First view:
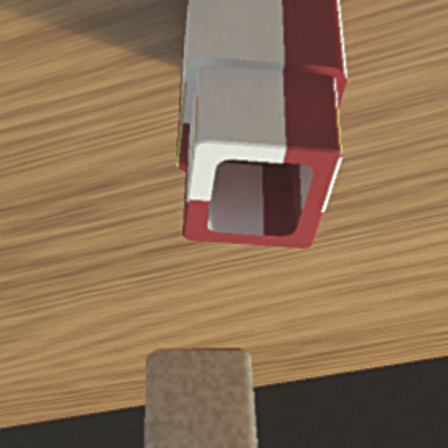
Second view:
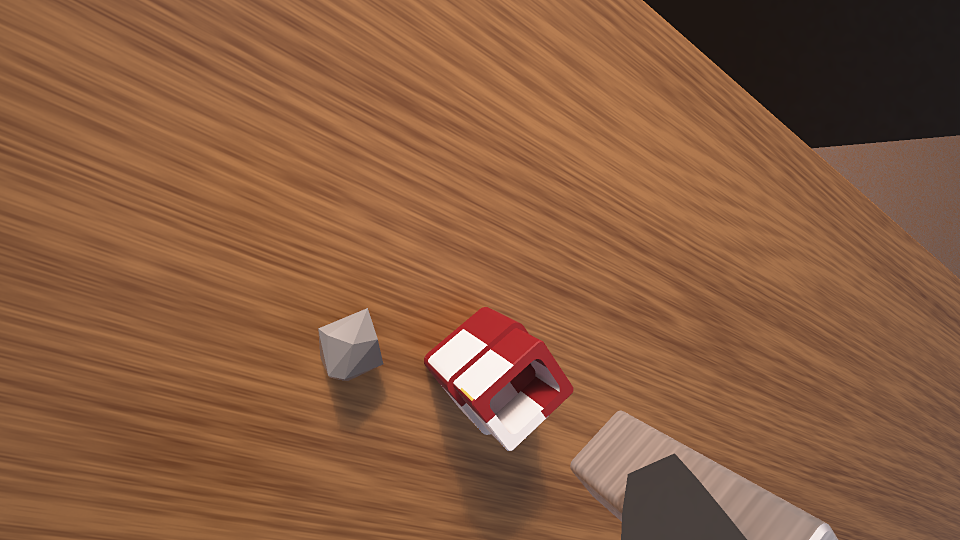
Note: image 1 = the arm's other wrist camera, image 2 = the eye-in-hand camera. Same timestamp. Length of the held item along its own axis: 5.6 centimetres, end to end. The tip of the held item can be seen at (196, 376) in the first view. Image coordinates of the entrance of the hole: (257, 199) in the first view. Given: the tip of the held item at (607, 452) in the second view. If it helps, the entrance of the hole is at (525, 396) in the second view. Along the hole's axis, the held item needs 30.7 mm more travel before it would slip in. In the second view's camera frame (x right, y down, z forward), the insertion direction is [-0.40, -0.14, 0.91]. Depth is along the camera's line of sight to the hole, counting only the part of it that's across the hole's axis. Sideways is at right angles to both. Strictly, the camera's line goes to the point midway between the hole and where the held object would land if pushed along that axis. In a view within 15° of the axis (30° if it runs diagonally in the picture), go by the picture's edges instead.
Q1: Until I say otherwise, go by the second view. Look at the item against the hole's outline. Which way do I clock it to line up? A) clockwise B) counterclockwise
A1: A
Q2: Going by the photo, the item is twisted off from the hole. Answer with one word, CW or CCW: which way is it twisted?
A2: CCW
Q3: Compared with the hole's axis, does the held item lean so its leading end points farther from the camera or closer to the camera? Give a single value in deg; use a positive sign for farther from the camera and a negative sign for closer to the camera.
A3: 3
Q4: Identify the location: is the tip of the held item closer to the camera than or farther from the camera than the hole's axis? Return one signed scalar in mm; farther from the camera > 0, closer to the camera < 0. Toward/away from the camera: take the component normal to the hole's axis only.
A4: 10
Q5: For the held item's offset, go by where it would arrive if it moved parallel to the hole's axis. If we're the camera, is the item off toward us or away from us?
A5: away from us
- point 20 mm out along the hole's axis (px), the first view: (258, 305)
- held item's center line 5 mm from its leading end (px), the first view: (197, 408)
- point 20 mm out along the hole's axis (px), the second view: (560, 422)
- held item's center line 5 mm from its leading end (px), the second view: (618, 461)
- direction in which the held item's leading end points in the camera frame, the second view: [-0.37, -0.09, 0.92]
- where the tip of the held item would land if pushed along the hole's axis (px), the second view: (547, 408)
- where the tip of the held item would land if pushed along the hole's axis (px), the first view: (202, 207)
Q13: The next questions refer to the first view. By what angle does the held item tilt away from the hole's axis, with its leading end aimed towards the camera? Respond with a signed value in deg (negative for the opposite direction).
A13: 1
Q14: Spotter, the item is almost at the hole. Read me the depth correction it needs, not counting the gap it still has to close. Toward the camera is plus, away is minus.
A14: +3 mm
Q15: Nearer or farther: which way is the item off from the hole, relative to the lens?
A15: Farther
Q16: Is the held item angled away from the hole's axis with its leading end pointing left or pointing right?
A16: left
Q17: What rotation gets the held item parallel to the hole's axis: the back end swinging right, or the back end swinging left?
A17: left
